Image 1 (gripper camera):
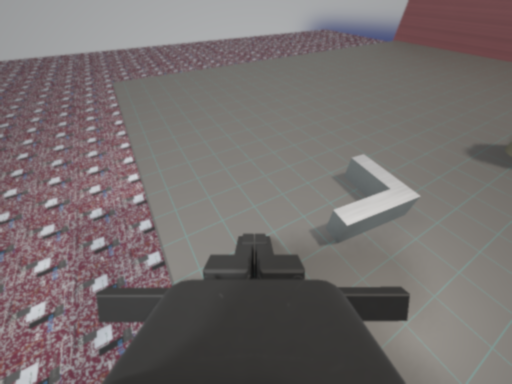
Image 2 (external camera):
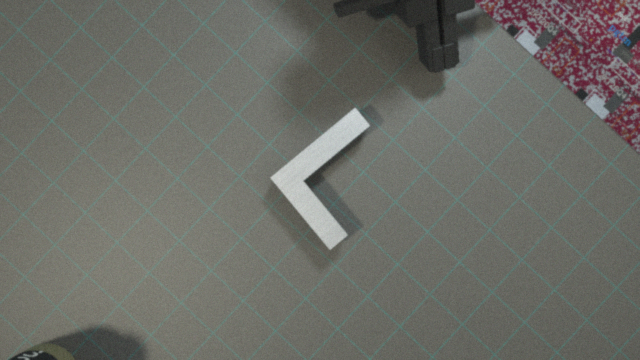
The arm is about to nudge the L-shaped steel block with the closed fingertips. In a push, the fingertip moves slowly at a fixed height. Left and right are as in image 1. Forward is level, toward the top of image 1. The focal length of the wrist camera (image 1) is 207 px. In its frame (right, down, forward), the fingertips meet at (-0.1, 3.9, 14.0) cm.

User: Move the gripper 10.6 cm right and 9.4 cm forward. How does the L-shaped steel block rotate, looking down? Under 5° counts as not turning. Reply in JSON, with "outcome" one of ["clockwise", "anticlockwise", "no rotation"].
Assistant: {"outcome": "clockwise"}

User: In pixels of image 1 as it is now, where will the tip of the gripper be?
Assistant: (361, 164)

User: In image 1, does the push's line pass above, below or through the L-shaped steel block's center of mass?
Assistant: Above it
